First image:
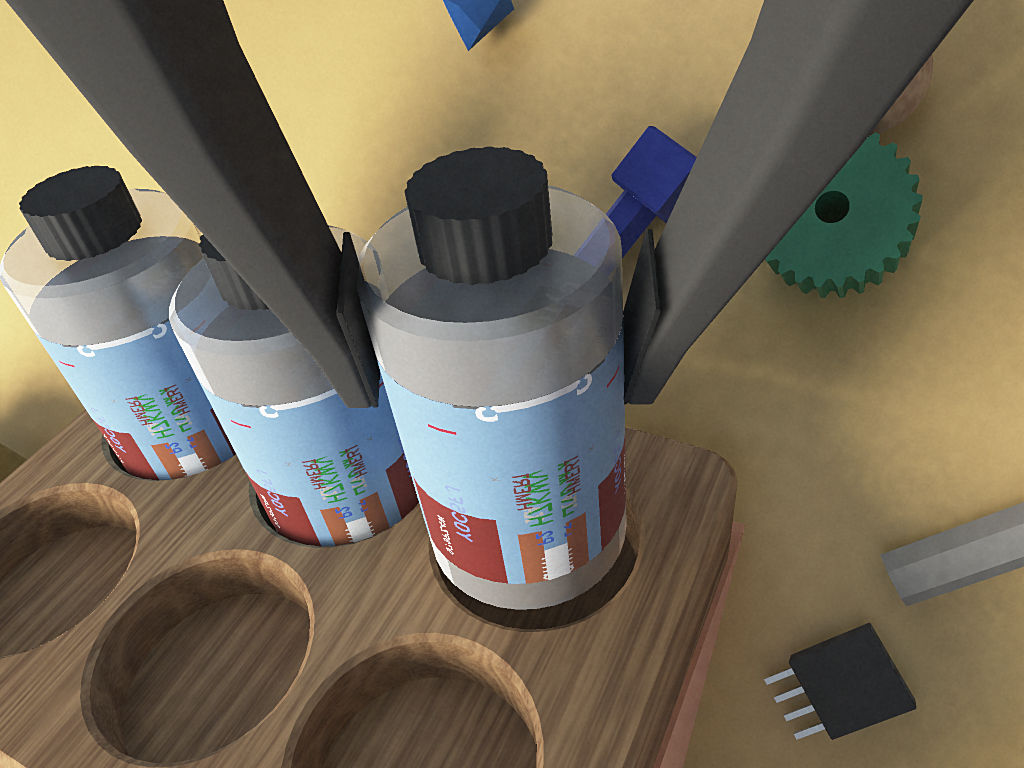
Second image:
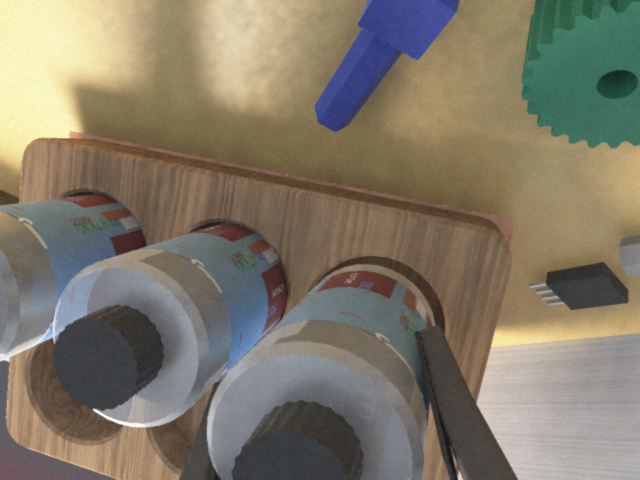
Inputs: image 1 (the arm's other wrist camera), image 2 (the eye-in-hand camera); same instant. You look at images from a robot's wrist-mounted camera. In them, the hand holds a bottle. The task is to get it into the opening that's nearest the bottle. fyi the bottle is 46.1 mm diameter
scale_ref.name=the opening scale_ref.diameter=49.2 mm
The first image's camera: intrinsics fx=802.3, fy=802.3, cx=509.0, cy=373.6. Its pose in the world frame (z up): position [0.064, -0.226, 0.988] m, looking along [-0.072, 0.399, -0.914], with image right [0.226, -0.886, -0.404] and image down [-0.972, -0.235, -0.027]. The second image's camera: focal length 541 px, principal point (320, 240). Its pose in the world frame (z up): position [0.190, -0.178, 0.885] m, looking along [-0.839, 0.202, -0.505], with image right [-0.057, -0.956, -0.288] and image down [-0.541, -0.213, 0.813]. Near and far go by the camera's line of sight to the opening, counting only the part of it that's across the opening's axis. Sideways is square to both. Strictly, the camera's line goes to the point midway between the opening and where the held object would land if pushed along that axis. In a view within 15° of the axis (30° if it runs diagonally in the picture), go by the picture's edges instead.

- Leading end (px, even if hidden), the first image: (528, 527)
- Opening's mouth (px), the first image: (535, 532)
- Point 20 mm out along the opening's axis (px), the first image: (527, 479)
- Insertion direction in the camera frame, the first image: [0.11, 0.73, 0.68]
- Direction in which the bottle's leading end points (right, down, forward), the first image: [0.11, 0.73, 0.68]
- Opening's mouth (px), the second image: (372, 326)
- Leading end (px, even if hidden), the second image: (367, 328)
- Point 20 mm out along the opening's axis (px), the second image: (363, 345)
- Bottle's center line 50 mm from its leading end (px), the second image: (338, 390)
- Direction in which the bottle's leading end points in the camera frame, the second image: [0.24, -0.16, 0.96]
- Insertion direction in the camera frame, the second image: [0.24, -0.16, 0.96]
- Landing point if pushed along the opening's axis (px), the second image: (368, 326)
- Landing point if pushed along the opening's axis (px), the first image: (529, 532)
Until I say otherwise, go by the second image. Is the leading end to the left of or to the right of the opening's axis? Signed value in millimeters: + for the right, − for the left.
-1
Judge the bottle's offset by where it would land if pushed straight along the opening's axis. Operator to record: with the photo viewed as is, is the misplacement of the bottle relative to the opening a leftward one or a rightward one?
Leftward
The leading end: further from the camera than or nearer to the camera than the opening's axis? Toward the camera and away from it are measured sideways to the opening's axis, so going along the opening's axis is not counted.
Further
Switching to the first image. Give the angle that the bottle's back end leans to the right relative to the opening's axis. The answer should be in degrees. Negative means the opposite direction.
0
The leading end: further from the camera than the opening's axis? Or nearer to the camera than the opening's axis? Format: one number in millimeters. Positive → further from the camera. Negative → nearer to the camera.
0
